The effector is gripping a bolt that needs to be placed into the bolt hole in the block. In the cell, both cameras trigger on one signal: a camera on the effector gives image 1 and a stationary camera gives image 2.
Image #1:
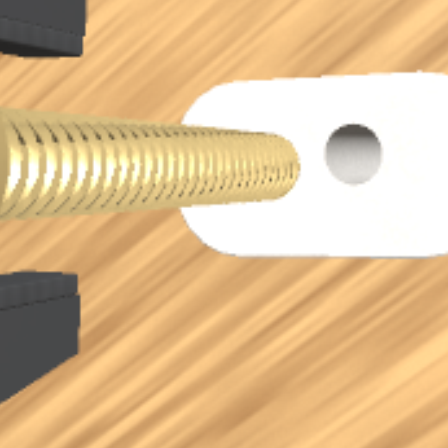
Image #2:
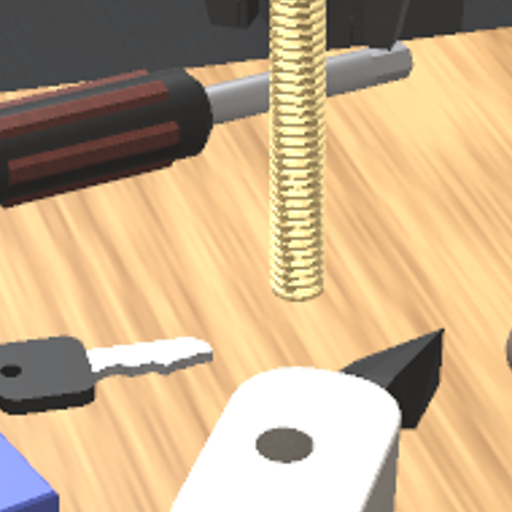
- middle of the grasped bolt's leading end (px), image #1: (270, 166)
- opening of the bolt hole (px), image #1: (353, 154)
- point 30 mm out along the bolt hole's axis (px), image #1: (261, 159)
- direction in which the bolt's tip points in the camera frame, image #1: [0.26, 0.03, 0.97]
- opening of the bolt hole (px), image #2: (284, 445)
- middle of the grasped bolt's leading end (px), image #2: (297, 288)
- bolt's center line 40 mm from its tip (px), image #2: (297, 41)
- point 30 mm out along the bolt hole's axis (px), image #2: (291, 281)
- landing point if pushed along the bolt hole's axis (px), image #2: (291, 444)
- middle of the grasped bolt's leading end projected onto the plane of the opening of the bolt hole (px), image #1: (356, 160)
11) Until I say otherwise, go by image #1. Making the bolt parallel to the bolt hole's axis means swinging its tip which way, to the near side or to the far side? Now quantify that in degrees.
0°
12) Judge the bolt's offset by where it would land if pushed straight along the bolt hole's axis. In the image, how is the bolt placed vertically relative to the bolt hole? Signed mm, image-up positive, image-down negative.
-1 mm
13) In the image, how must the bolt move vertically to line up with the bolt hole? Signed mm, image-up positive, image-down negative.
+1 mm
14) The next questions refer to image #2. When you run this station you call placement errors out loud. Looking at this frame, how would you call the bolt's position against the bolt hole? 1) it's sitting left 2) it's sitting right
2
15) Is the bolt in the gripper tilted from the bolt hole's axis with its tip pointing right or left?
right
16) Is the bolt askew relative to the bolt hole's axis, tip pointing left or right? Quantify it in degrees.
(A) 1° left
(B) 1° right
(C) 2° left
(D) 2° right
D
